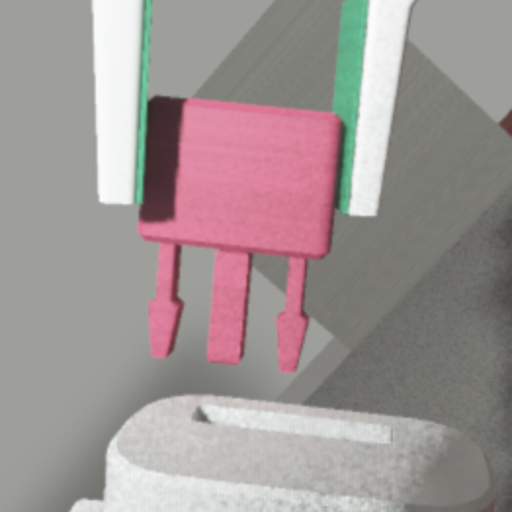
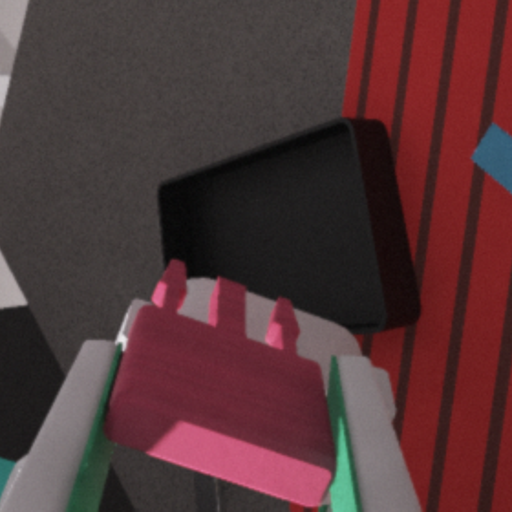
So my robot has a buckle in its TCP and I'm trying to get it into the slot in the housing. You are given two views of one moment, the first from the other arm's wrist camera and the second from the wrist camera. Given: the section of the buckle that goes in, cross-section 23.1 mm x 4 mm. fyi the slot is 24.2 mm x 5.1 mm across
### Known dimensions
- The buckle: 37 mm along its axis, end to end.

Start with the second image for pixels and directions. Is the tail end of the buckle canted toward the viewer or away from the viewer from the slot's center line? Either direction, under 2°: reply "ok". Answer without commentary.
ok
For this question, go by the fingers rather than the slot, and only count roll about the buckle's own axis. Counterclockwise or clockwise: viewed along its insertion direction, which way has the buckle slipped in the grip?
It has slipped clockwise in the grip.
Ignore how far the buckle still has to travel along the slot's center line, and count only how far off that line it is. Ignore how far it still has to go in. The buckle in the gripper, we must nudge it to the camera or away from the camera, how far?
Away from the camera, 21 mm.
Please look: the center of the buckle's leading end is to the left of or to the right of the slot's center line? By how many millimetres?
5 mm left
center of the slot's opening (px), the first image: (292, 423)
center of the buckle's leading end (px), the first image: (225, 360)
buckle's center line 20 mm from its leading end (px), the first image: (237, 223)
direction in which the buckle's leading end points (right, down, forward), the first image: [-0.10, 0.99, 0.12]
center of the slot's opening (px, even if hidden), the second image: (255, 404)
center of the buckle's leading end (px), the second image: (228, 290)
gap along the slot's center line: 0 mm
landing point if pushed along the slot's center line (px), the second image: (228, 289)
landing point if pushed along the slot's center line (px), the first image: (225, 362)
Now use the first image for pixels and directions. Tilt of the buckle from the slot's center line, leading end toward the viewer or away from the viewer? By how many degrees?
1° toward
